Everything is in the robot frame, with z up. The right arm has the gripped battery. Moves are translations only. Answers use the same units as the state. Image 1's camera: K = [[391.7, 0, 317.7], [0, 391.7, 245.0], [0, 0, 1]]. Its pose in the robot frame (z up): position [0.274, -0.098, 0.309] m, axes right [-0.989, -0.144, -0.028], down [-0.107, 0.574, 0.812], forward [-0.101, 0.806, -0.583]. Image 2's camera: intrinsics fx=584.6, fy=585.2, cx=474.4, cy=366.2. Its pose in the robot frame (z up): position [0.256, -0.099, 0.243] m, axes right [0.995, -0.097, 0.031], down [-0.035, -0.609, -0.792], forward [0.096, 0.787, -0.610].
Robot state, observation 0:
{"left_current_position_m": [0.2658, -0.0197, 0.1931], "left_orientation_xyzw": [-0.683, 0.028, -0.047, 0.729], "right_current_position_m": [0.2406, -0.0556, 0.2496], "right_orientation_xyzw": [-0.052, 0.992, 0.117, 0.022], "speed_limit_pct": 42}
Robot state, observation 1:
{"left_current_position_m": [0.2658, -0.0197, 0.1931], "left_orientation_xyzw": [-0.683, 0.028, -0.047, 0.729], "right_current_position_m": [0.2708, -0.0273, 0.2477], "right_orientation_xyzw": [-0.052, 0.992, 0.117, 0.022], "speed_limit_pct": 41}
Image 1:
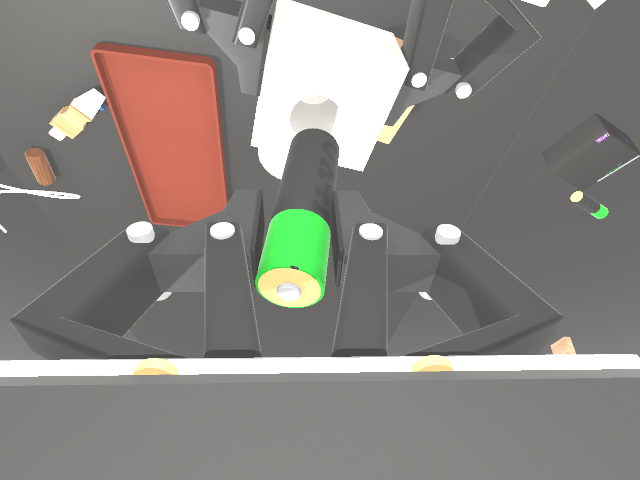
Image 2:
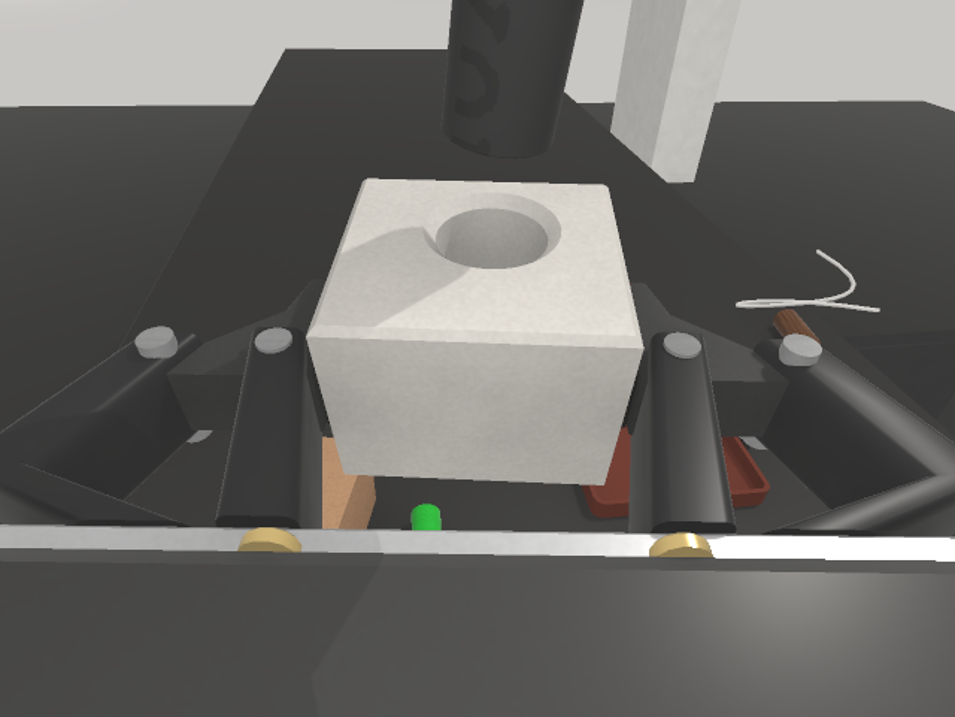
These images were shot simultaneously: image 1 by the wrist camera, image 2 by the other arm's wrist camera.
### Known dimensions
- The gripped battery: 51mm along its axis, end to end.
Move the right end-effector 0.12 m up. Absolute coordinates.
[0.2708, -0.0273, 0.3677]

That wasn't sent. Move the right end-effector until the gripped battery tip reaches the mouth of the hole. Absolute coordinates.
[0.2708, -0.0272, 0.2352]

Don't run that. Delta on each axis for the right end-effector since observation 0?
[0.0302, 0.0283, -0.0019]
